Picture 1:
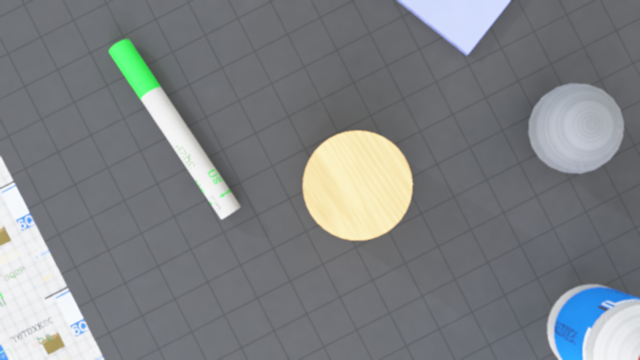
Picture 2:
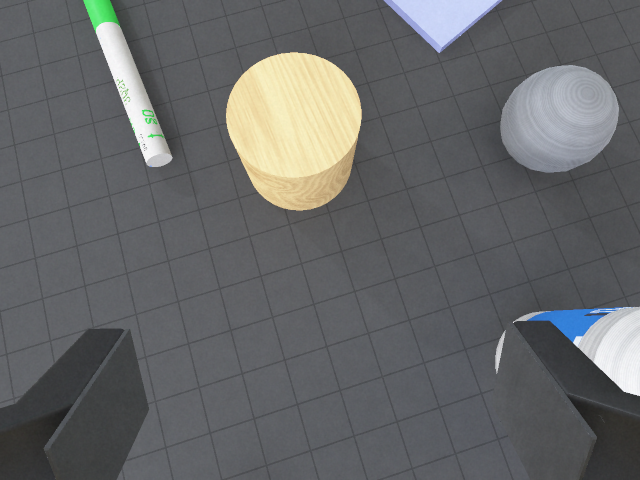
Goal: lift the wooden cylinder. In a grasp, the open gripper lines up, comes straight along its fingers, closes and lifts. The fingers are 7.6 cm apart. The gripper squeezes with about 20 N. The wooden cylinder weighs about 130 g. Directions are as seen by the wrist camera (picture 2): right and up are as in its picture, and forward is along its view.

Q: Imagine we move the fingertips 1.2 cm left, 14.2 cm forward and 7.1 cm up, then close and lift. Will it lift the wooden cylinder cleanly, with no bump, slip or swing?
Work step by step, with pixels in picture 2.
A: Open fingertips: (229, 161) and (367, 159)
Their height above the table: 3.8 cm
Way in: clear.
The fingers overlap it by 2.9 cm from their tips.
Width at the pads: 6.5 cm
Once gripped, the pads press on it about 15° from head-on.
Weight: about 130 g
Center of mass: (297, 139)
The pads can hold that.
Answer: Yes.
